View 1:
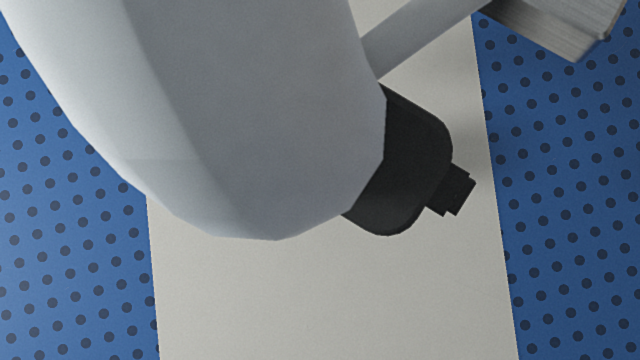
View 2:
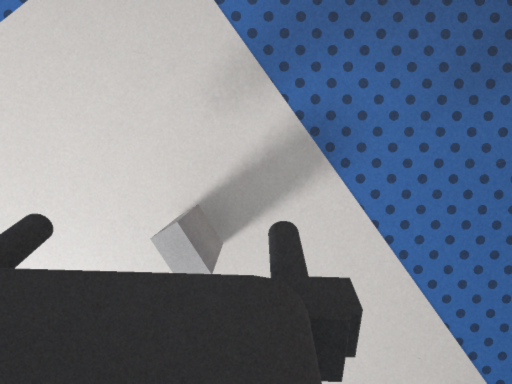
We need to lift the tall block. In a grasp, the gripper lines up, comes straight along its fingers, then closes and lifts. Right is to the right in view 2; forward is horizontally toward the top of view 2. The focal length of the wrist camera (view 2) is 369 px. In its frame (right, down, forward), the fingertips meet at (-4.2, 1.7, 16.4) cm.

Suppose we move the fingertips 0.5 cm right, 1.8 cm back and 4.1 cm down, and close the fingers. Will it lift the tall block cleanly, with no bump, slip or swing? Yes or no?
Yes
